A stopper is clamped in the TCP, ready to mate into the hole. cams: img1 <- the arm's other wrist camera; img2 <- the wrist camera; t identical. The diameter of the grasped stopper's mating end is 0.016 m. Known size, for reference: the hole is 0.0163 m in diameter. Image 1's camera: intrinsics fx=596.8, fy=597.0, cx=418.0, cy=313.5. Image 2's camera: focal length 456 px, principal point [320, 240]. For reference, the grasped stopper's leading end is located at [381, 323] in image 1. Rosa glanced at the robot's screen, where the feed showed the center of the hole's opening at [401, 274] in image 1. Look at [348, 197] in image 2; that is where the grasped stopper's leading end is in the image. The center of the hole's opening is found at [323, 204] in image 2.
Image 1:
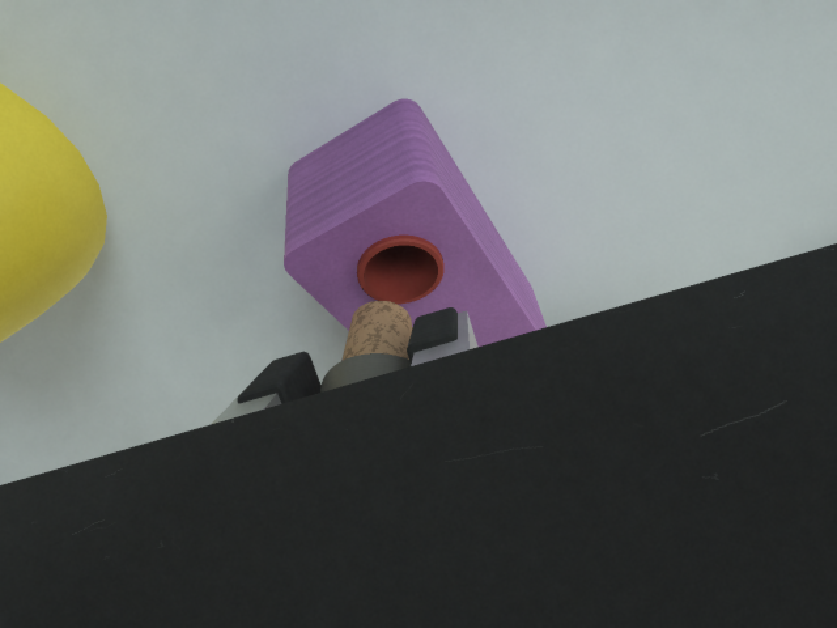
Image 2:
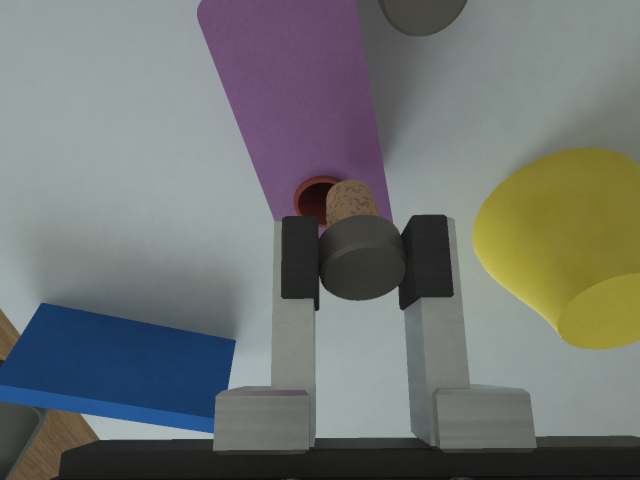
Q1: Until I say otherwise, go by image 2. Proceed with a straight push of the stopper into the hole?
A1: No. Swing the stopper's back end 5 degrees left and 6 degrees toward the camera, pivoting on its tip. Move the stopper 7.7 mm left and 6.3 mm away from the camera. Then push it straight in.
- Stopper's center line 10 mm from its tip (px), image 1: [380, 356]
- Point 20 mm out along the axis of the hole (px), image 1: [411, 343]
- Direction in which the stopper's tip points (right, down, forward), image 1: [-0.01, -0.67, 0.74]
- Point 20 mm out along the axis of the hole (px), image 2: [324, 245]
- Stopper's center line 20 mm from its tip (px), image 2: [358, 246]
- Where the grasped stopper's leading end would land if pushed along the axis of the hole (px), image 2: [347, 186]
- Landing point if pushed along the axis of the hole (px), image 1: [379, 303]

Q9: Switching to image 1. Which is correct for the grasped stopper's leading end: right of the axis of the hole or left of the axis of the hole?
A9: Left

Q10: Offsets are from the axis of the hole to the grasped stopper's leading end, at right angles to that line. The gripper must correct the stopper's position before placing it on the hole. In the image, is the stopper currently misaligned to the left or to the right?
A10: To the left
